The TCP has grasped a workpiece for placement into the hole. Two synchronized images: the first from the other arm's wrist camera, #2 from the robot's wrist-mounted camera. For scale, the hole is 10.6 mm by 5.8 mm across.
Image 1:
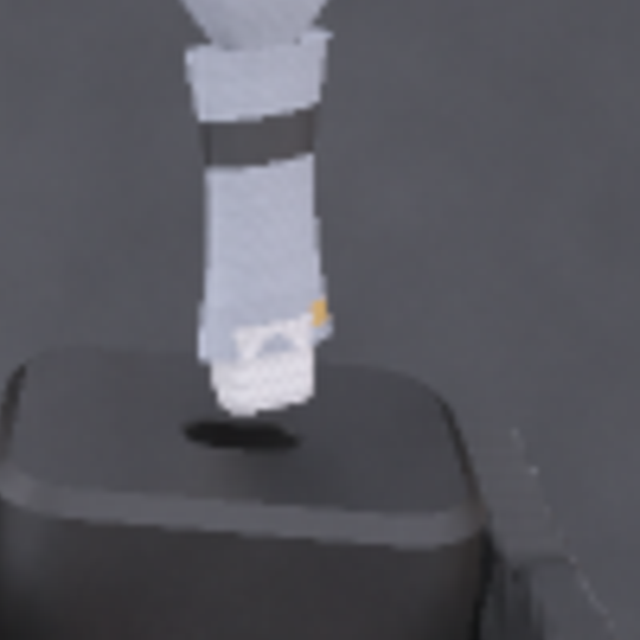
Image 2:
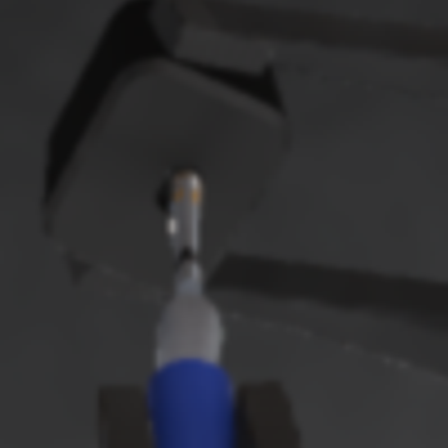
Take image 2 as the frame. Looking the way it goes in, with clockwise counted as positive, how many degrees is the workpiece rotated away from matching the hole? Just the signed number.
-25

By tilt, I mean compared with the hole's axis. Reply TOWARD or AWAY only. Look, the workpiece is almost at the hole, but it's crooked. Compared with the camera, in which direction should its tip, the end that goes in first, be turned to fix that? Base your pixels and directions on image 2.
AWAY

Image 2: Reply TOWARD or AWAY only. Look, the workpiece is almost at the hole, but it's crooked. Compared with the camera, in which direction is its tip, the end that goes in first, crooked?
TOWARD

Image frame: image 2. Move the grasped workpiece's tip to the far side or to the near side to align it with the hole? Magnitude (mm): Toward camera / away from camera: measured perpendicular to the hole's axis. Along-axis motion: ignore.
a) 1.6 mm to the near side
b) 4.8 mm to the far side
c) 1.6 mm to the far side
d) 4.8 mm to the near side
c

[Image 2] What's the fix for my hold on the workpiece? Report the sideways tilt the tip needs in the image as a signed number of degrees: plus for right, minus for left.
-3°

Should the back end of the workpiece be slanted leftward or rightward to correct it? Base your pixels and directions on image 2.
It should be slanted rightward.
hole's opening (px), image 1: [241, 434]
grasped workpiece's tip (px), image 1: [265, 397]
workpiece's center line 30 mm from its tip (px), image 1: [258, 87]
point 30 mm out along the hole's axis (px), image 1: [269, 129]
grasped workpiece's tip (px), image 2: [184, 192]
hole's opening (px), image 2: [177, 190]
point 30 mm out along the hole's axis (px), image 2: [187, 275]
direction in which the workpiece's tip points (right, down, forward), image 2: [0.10, -0.64, 0.76]
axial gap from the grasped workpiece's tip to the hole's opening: 4.0 mm
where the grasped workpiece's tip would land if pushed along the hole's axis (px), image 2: [182, 182]
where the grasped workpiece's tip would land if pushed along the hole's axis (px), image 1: [262, 435]
